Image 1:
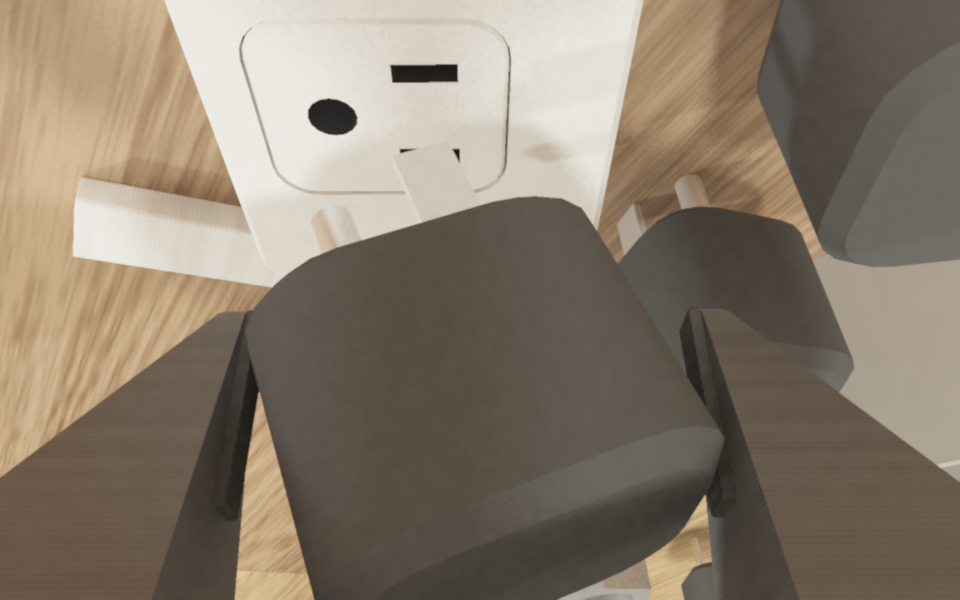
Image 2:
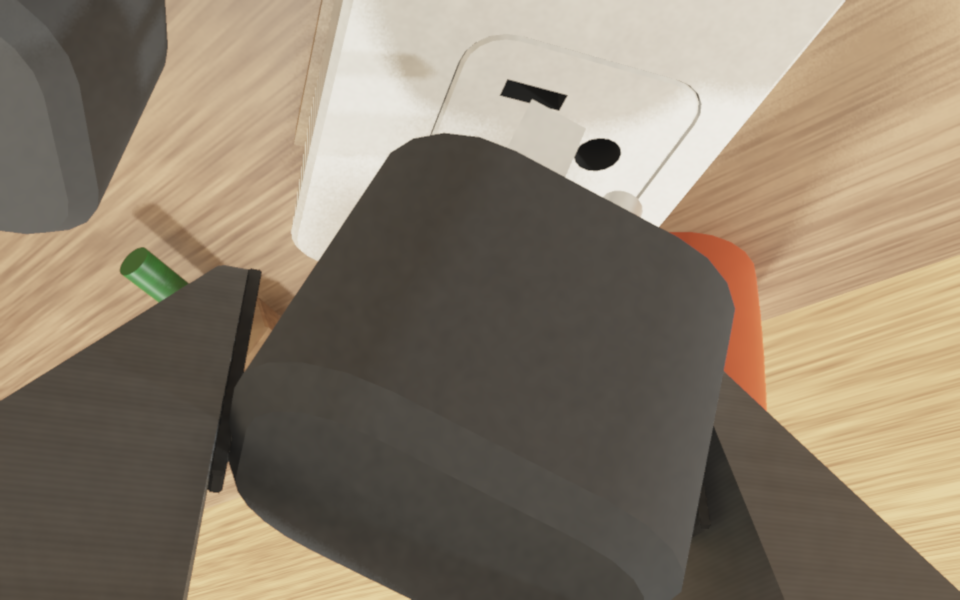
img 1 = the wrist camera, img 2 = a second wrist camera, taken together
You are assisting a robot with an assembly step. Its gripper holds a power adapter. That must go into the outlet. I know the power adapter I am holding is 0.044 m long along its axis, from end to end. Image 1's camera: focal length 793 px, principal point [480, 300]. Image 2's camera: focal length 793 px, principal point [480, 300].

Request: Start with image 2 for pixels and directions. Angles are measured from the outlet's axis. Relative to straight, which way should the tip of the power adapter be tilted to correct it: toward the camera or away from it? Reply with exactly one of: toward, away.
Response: toward
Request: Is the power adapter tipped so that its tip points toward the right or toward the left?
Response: Its tip points toward the right.
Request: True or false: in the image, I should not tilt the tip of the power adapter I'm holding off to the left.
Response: False
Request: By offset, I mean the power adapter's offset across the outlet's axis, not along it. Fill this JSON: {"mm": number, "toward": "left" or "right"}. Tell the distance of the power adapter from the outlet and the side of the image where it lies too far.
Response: {"mm": 2.1, "toward": "right"}
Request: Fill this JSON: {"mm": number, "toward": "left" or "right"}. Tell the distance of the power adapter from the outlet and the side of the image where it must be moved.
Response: {"mm": 2.1, "toward": "left"}
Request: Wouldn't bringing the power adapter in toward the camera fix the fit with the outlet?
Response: No
